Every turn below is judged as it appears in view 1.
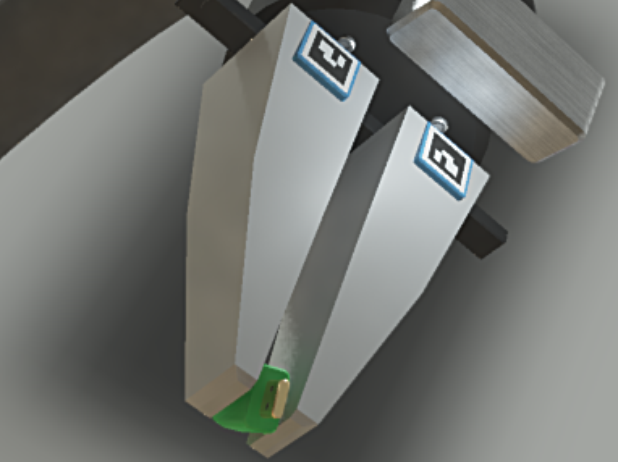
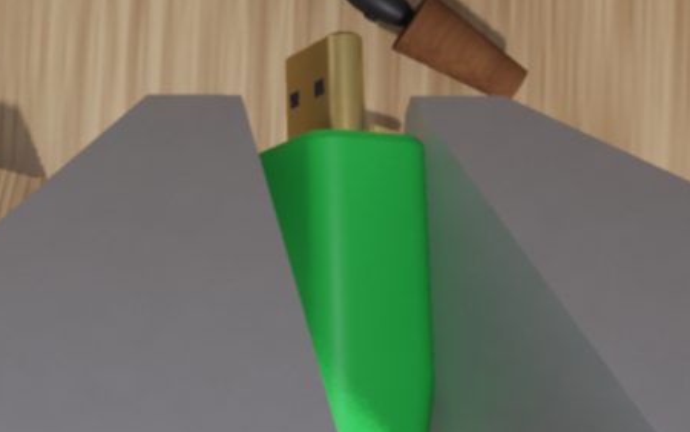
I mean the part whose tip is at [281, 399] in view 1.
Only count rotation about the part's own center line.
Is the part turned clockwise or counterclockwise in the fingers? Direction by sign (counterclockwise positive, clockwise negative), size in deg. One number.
19
